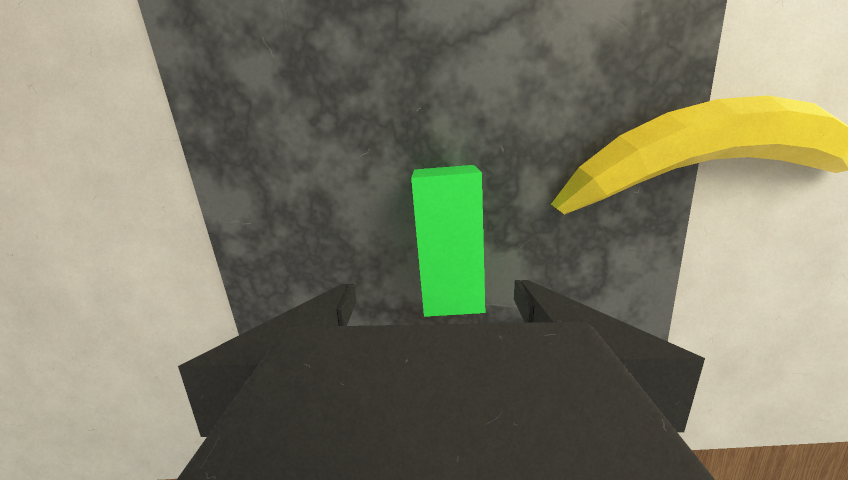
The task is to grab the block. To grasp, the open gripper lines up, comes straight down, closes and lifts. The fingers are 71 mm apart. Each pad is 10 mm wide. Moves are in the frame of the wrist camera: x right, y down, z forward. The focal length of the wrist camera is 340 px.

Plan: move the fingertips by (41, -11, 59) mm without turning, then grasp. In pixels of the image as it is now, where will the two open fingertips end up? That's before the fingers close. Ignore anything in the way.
(439, 260) and (554, 257)

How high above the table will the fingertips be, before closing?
13 mm

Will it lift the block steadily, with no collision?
No.
